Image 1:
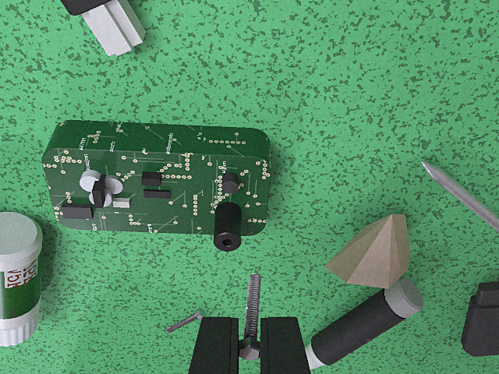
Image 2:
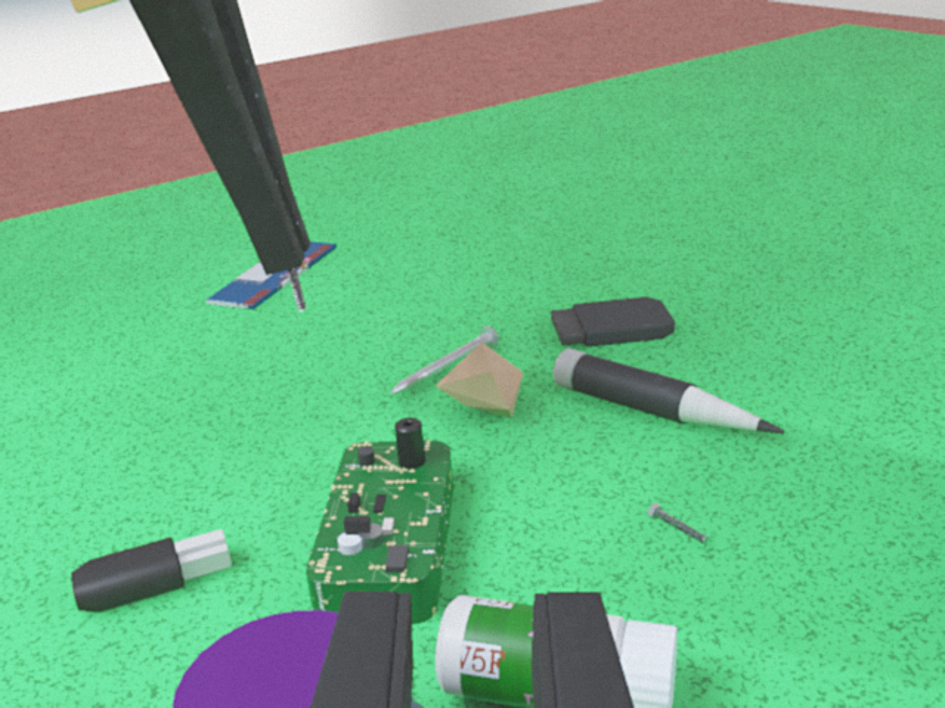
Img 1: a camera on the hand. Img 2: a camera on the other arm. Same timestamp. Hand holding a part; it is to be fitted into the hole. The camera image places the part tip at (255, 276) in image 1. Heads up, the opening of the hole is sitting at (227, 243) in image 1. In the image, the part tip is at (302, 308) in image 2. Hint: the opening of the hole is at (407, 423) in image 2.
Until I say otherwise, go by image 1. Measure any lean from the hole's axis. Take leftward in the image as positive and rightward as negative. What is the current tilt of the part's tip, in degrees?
-4°
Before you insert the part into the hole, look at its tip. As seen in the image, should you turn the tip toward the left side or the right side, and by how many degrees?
The left side, 4 degrees
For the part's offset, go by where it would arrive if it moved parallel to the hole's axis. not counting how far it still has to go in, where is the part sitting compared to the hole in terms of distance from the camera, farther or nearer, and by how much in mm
nearer, 31 mm
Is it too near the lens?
Yes
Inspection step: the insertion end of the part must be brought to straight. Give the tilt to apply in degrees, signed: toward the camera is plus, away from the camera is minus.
5°
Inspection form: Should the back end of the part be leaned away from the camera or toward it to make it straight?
The back end should be leaned 5° away from the camera.
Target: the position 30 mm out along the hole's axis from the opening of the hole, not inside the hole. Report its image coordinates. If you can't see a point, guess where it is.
(224, 318)
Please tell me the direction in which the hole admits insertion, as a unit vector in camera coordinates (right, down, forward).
[0.00, -0.66, 0.75]
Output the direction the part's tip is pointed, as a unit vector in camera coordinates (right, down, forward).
[0.06, -0.60, 0.80]
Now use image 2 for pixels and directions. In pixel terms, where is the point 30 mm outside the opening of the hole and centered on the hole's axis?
(399, 342)
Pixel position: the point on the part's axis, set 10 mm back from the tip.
(295, 281)
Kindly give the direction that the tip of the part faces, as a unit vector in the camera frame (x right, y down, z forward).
[0.15, 0.85, 0.51]
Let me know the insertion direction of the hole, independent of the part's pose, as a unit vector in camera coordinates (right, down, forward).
[0.06, 0.89, 0.46]
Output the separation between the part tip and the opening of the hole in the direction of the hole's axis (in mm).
40 mm
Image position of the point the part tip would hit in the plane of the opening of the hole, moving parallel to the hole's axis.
(318, 414)
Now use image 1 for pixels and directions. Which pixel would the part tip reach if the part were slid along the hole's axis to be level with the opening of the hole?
(254, 171)
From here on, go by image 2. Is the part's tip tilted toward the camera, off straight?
No.
